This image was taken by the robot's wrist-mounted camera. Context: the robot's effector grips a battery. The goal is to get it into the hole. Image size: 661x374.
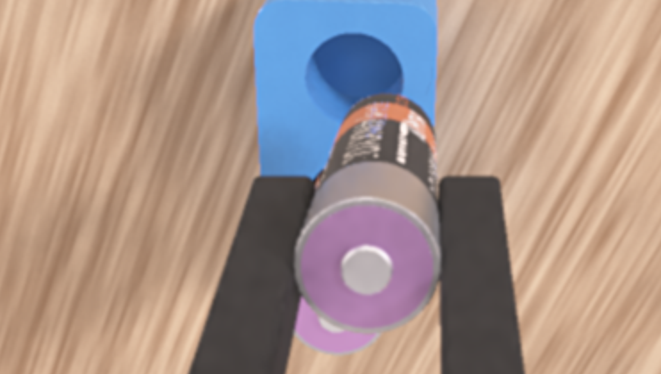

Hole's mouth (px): (354, 80)
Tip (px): (387, 140)
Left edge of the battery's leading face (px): (338, 132)
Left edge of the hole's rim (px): (305, 72)
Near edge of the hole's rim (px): (361, 33)
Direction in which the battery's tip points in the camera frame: [-0.01, -0.27, 0.96]
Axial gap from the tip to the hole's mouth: 28.3 mm
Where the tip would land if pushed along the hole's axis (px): (391, 93)
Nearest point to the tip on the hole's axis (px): (344, 125)
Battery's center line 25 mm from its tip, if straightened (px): (381, 193)
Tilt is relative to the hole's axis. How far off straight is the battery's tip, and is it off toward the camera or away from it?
9°, away from the camera
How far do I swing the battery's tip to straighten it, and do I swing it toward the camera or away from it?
9°, toward the camera
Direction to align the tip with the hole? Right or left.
Left
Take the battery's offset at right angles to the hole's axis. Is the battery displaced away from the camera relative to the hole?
Yes
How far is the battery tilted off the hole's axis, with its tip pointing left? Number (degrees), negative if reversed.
-1
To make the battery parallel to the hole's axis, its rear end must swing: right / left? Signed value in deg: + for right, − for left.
1
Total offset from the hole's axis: 9.6 mm
